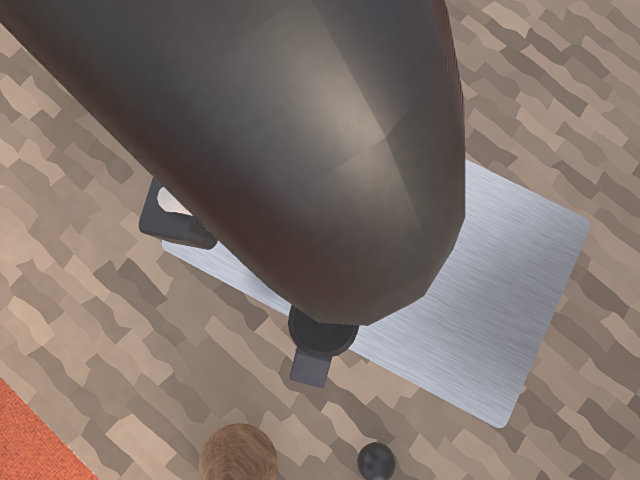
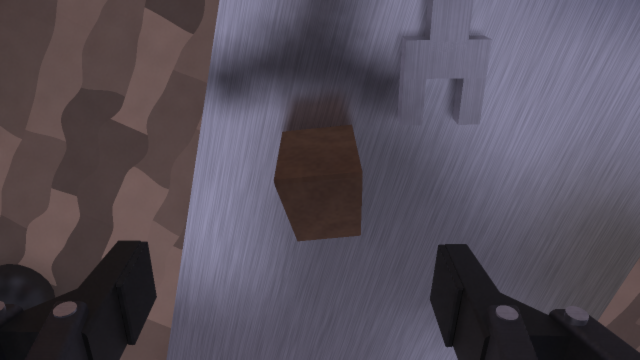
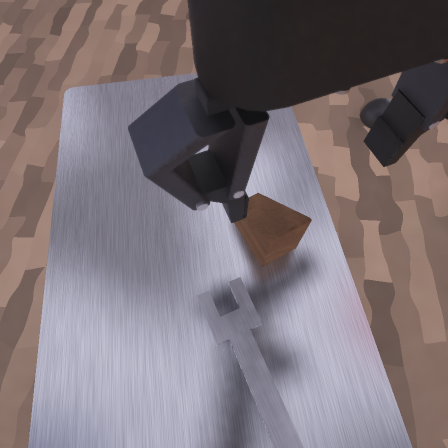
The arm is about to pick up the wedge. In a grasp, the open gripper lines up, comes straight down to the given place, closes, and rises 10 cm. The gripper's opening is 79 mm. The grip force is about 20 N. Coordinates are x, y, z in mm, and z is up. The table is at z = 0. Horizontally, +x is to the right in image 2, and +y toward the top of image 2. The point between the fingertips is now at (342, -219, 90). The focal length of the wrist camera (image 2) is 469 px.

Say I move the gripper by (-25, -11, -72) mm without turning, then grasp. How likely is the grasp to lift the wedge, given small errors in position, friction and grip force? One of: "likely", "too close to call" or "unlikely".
unlikely
